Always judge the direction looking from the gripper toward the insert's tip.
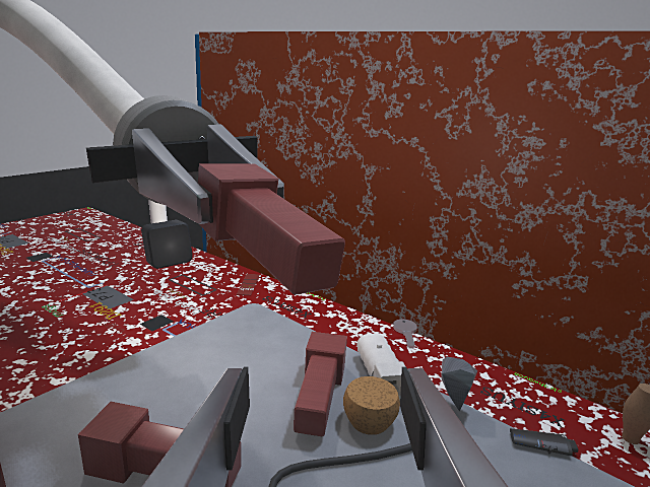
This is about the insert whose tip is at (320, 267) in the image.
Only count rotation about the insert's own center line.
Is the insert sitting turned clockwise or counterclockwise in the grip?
counterclockwise
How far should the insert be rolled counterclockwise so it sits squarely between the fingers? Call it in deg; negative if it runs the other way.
-6
